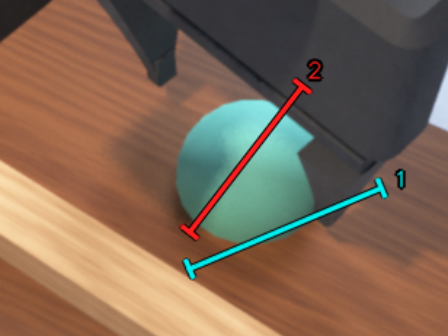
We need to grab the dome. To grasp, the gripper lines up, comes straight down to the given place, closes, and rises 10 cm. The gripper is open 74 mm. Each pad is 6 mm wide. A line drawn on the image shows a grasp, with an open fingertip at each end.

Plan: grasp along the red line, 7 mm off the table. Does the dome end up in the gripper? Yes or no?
Yes
